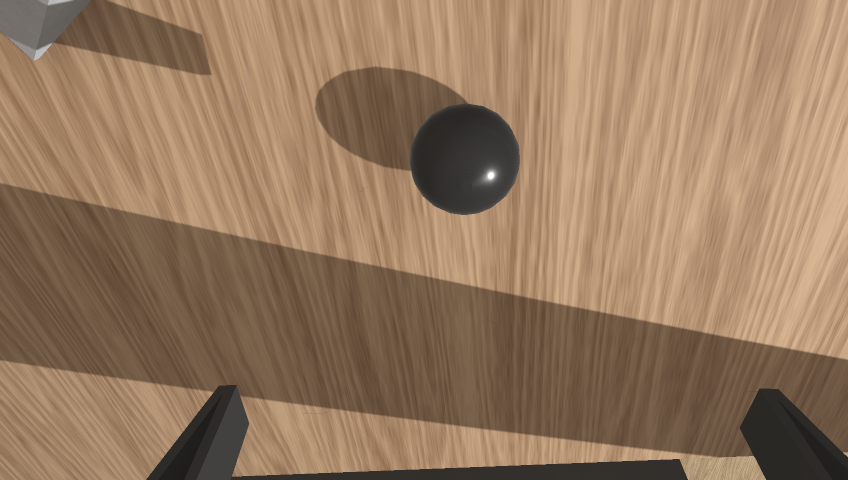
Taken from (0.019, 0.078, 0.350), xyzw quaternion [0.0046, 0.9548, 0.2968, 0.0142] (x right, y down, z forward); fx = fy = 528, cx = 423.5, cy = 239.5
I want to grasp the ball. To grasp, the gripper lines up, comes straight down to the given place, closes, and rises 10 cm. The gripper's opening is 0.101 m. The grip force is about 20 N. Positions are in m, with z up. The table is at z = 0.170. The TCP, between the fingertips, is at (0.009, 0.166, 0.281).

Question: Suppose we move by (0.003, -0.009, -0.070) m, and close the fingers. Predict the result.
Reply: The fingers miss it, and close on air.

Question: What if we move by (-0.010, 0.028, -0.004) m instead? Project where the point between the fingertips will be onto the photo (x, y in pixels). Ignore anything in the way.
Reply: (526, 470)

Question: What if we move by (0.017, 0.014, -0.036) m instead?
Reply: (414, 330)
